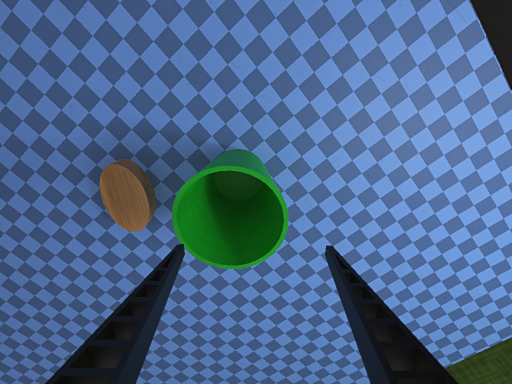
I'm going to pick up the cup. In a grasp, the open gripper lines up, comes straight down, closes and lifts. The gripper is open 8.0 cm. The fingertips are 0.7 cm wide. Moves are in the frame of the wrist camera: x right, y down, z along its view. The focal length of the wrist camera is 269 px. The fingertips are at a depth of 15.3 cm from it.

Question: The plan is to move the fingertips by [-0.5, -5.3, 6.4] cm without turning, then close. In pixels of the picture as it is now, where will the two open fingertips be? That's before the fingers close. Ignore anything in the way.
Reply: [199, 166] and [299, 167]

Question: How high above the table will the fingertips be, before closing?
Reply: 6.7 cm

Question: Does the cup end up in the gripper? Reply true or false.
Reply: false

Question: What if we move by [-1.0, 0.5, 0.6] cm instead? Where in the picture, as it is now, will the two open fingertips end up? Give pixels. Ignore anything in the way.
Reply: [170, 256] and [305, 257]

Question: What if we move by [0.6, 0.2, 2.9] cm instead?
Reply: [204, 243] and [323, 244]

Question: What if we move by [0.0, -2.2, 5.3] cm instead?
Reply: [202, 205] and [307, 206]

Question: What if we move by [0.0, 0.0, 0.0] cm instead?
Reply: [184, 248] and [325, 249]
